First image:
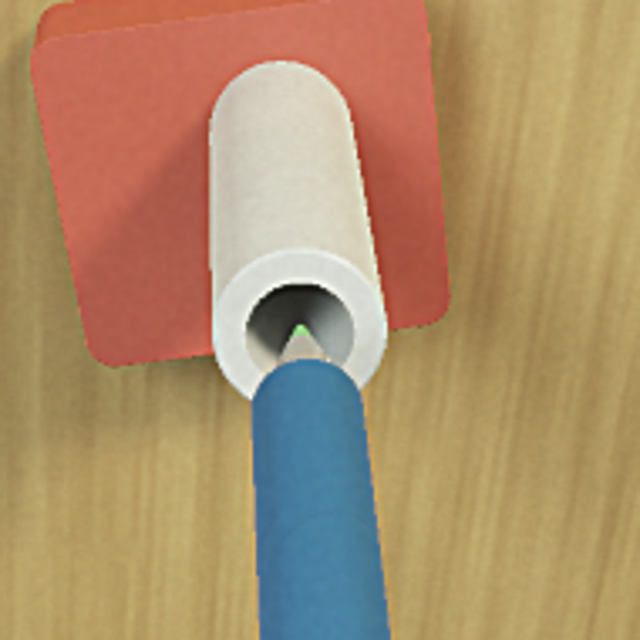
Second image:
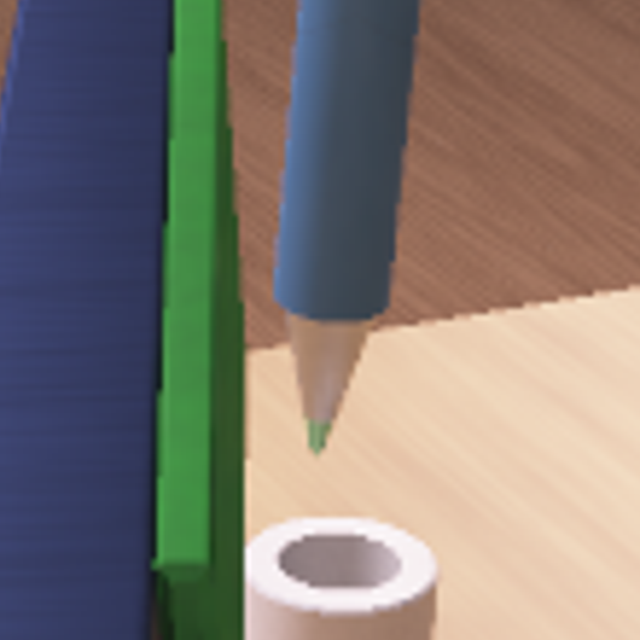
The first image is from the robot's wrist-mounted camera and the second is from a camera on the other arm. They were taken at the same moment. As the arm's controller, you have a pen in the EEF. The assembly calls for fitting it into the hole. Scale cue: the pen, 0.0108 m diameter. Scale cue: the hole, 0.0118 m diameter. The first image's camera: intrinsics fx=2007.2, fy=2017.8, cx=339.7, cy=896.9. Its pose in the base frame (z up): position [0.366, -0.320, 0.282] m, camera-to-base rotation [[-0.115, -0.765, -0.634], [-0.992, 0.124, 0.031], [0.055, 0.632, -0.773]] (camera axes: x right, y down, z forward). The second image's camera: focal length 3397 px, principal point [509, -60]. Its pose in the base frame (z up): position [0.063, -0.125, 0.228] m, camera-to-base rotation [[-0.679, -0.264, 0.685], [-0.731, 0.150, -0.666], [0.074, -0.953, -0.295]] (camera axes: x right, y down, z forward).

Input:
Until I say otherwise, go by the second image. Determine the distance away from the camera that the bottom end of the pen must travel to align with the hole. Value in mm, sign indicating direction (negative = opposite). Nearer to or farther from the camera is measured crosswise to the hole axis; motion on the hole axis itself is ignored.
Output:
-4

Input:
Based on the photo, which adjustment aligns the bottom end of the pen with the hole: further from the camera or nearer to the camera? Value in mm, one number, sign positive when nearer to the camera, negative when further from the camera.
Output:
4

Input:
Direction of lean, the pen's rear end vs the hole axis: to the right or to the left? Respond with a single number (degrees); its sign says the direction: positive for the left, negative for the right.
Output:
-2

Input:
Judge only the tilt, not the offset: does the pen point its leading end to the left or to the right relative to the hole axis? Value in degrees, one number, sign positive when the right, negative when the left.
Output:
-2

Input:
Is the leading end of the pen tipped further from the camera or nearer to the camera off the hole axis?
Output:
Further

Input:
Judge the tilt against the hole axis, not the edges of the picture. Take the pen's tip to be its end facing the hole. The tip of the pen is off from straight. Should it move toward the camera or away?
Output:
toward

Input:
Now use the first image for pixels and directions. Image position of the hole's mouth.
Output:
[299, 335]

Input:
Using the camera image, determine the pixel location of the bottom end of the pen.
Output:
[300, 330]

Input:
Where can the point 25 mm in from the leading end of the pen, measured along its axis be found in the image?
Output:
[310, 457]

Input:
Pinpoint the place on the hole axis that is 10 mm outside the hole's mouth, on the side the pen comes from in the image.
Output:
[303, 376]

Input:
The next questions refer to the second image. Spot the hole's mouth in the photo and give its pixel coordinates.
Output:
[339, 561]

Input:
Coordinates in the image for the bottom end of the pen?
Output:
[316, 452]

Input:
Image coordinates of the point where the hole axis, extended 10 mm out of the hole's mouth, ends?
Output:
[345, 464]

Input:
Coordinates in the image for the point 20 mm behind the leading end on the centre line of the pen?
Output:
[334, 260]

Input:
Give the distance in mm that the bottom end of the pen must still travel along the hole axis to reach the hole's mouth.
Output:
9 mm

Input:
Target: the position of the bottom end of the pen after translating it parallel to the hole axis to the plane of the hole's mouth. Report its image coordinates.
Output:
[310, 541]

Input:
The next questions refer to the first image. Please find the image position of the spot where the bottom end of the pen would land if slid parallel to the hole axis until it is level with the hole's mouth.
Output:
[297, 293]
